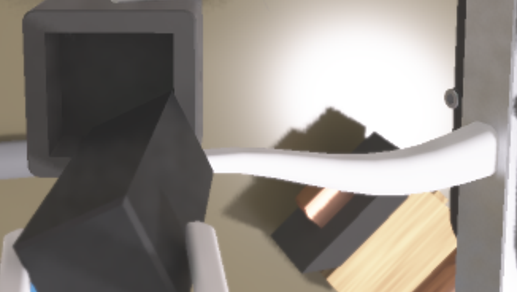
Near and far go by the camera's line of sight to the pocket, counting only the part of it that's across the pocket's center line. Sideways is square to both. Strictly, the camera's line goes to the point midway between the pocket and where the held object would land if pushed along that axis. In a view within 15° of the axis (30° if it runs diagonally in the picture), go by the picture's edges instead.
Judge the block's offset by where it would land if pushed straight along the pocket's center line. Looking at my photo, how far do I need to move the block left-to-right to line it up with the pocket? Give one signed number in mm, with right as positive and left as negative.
-10.7 mm
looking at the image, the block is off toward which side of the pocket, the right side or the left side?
the right side
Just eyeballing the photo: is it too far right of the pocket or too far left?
It's too far right.
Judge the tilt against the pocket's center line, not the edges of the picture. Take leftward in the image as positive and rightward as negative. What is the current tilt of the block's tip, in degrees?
-2°
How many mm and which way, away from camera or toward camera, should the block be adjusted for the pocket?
5.4 mm toward the camera.
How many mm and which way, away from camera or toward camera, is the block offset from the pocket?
5.4 mm away from the camera.
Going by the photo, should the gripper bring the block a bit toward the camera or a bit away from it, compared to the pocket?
A bit toward the camera, 5.4 mm.
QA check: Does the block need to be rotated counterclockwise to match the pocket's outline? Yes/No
No
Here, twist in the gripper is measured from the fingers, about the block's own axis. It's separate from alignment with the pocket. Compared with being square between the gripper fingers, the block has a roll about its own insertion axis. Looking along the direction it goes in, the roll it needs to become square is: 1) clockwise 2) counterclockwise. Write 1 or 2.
1
